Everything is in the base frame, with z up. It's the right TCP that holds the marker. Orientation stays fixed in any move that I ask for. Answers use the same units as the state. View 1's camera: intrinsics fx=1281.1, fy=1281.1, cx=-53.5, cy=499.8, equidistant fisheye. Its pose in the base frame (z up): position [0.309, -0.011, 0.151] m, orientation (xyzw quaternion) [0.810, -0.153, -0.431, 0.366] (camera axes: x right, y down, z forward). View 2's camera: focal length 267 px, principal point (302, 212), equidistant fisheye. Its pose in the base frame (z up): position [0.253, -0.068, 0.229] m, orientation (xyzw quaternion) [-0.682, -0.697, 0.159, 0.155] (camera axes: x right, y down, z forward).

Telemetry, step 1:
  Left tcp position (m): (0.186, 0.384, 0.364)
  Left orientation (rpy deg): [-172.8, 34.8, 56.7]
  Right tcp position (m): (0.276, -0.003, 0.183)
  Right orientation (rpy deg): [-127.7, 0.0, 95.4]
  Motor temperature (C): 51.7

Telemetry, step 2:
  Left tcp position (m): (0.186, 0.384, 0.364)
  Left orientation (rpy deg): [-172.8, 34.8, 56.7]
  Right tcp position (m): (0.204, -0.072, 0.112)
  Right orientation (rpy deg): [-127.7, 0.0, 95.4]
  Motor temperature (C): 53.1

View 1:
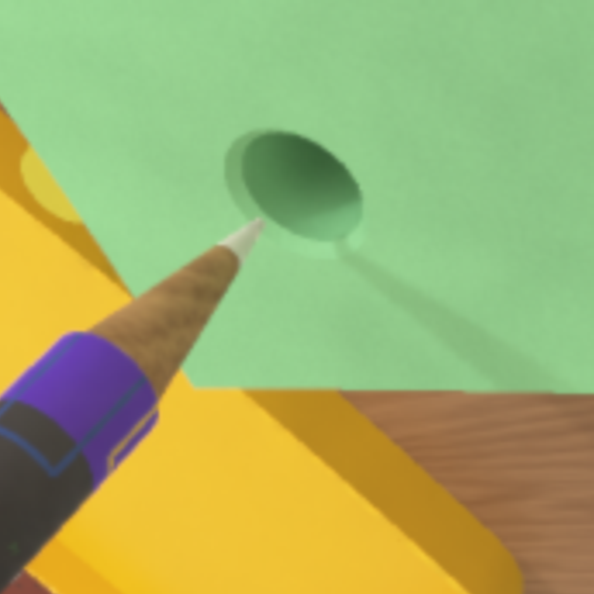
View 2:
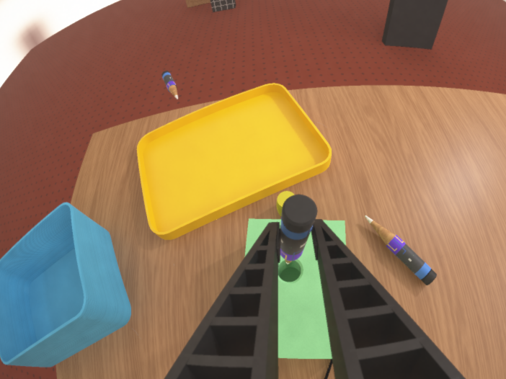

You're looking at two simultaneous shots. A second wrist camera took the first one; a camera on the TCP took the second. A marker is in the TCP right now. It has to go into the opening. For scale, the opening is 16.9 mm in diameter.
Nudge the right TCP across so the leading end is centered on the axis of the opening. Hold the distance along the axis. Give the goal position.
(0.208, -0.071, 0.112)
